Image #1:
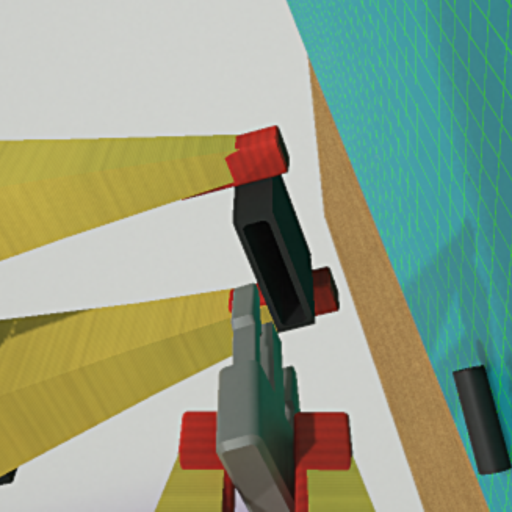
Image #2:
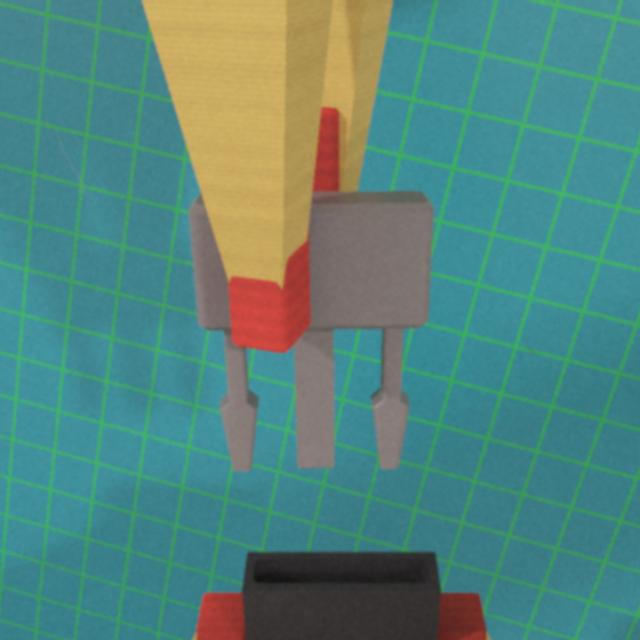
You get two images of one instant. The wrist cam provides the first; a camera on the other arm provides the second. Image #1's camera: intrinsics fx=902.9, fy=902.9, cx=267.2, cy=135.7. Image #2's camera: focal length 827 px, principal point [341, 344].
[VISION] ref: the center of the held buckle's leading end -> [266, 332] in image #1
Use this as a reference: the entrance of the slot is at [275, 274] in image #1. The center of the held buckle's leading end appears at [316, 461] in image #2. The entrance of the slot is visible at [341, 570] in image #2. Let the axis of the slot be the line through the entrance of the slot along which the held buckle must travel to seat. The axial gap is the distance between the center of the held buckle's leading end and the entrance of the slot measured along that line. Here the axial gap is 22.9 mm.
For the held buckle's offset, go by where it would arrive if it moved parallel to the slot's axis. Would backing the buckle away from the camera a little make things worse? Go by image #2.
No
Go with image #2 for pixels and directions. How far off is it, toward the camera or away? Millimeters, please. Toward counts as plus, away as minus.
+1 mm
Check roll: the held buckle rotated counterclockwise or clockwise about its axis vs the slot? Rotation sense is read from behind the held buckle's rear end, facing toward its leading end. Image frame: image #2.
counterclockwise
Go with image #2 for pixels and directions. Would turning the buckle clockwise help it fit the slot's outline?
Yes.
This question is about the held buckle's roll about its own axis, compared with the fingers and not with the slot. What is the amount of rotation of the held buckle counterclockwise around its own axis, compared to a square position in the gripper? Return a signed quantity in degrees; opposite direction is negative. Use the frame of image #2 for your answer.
20
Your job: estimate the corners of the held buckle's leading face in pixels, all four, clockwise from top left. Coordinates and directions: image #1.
[233, 288], [254, 282], [297, 374], [276, 380]
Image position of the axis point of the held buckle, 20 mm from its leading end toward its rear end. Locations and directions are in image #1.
[268, 408]
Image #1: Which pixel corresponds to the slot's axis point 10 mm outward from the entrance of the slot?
[275, 304]
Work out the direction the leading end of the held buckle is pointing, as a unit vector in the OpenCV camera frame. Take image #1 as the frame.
[-0.02, -0.48, 0.88]
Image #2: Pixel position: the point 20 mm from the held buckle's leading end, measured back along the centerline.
[314, 345]
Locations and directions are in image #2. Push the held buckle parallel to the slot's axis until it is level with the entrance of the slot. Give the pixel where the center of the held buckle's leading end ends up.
[318, 574]
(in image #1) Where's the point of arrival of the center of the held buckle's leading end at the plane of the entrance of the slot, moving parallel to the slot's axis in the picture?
[266, 262]
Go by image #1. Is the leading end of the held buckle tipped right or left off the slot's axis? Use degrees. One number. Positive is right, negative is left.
-1
